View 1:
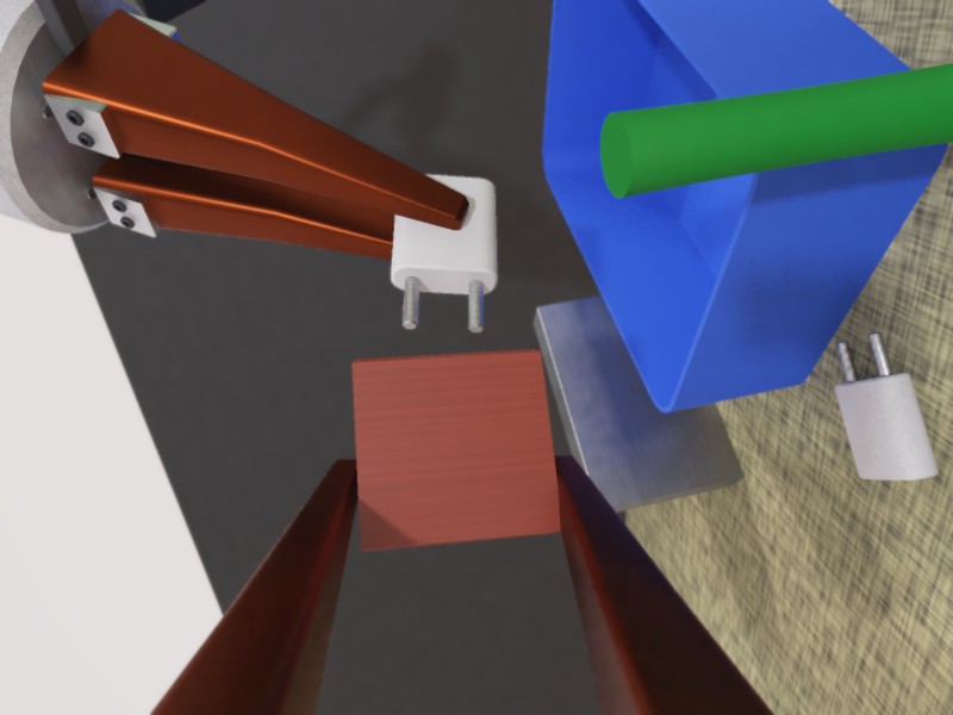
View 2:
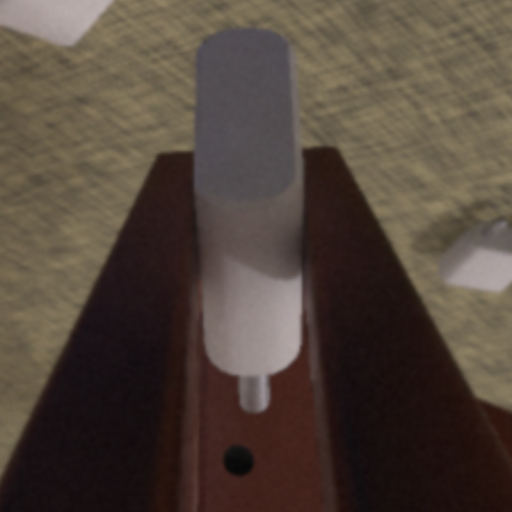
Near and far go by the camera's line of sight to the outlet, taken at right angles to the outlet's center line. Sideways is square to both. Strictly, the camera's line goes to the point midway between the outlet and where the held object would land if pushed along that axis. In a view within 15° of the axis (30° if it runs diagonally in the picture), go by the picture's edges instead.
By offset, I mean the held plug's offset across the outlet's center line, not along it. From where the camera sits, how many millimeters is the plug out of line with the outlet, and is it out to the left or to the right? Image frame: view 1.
3.5 mm, to the right
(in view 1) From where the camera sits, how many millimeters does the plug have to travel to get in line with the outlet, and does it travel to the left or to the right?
3.5 mm, to the left
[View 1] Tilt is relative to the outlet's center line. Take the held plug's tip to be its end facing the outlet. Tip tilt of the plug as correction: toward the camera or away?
As correction, the tip should be tilted 13.7° away from the camera.
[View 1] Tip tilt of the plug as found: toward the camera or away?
As found, the tip is tilted 13.7° toward the camera.
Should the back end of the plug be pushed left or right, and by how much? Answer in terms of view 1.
Left, 5.4°
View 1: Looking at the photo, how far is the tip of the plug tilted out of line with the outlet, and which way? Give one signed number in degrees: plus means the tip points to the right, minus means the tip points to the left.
-5.4°
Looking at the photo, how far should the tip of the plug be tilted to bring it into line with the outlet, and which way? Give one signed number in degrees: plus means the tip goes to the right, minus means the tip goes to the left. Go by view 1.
5.4°
